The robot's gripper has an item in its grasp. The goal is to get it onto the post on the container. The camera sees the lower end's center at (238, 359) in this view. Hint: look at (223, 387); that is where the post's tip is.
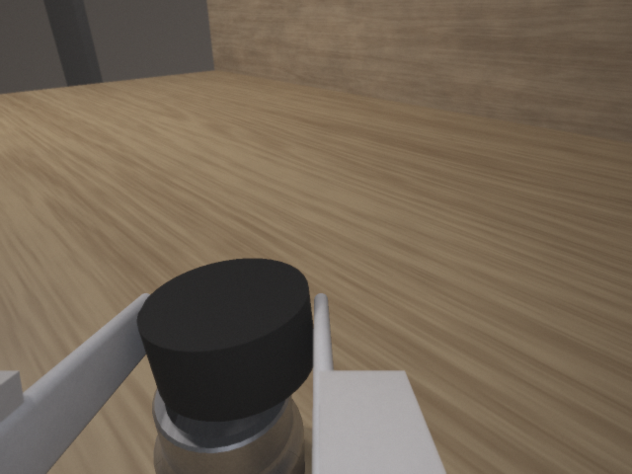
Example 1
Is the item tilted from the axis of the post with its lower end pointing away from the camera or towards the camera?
towards

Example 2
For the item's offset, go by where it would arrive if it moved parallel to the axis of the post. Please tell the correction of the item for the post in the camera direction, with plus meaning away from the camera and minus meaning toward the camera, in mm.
-3 mm

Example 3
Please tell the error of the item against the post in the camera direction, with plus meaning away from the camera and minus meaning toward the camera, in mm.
+3 mm
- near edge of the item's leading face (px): (248, 417)
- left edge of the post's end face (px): (154, 402)
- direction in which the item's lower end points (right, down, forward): [0.09, 0.91, 0.40]
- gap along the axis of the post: 7 mm
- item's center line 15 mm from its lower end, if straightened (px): (233, 320)
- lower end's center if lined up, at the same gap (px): (220, 369)
